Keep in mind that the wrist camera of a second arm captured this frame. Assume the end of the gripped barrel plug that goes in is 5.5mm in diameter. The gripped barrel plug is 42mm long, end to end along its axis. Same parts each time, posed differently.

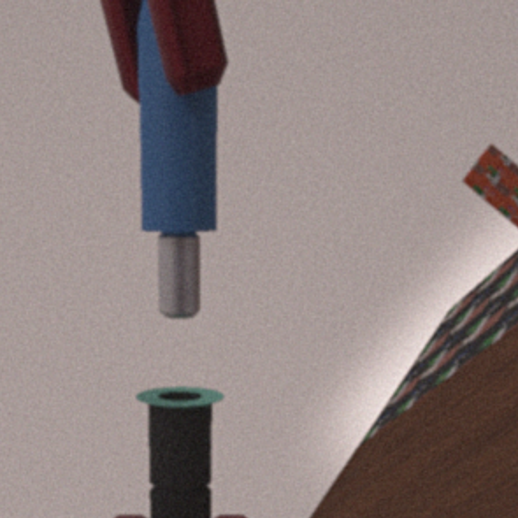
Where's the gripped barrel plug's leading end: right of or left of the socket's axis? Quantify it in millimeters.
0 mm
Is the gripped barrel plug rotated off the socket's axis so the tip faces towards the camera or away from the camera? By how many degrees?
0°
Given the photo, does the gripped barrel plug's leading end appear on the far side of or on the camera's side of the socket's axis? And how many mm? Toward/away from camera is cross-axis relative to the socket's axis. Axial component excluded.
0 mm
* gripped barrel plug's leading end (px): (179, 316)

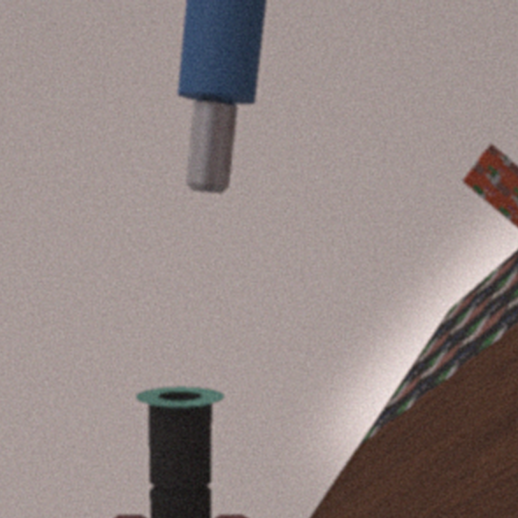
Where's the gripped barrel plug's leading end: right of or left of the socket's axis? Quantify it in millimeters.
right, 4 mm
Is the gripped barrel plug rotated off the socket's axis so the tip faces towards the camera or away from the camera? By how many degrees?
towards, 3°
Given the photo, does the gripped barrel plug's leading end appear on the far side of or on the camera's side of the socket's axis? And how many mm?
0 mm
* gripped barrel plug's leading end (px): (206, 191)

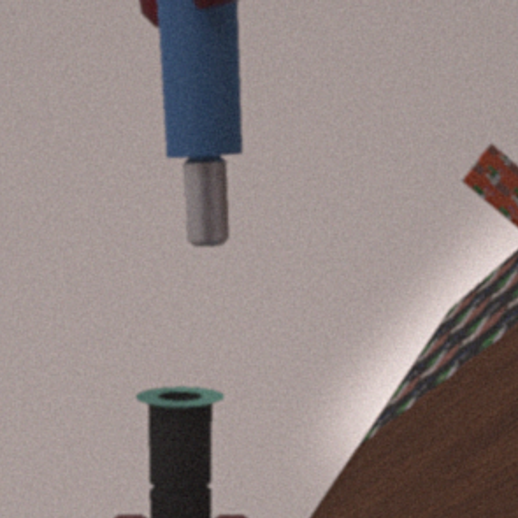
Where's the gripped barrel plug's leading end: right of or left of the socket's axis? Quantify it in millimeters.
right, 4 mm
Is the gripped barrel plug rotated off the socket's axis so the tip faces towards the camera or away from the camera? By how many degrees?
away, 2°
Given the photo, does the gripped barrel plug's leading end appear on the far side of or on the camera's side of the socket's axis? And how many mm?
far side, 2 mm
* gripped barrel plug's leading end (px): (208, 245)

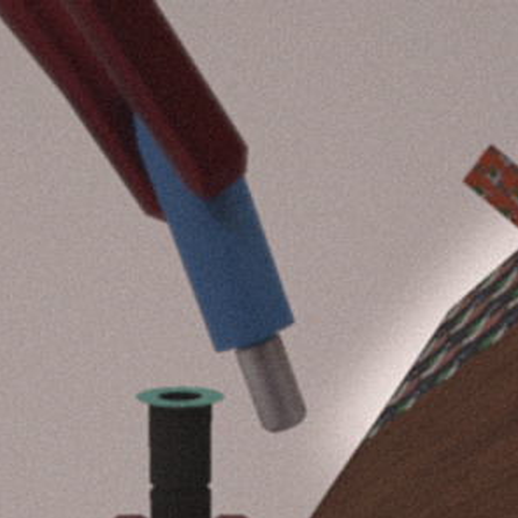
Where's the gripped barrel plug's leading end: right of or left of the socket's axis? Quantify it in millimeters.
right, 13 mm
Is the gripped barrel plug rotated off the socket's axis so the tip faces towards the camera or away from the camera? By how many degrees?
towards, 3°
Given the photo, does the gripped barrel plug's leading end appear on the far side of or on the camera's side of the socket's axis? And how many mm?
camera's side, 19 mm
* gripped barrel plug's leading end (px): (287, 426)
